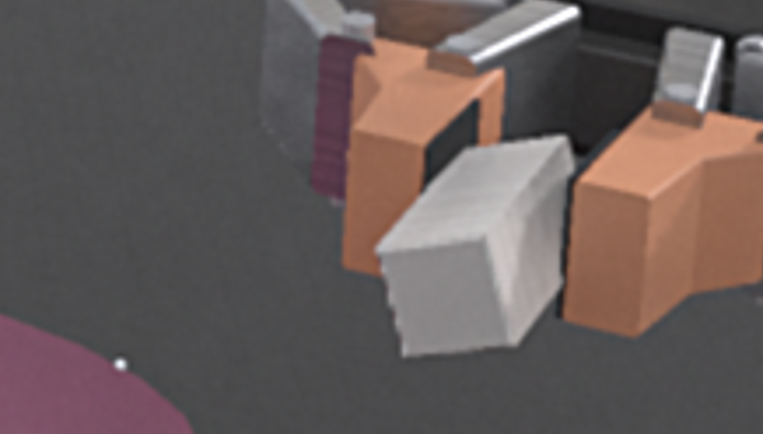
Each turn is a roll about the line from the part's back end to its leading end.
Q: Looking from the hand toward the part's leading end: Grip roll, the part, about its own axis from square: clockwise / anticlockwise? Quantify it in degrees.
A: Clockwise, 19°
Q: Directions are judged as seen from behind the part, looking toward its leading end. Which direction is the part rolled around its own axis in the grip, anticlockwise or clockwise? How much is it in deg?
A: Clockwise, 19°
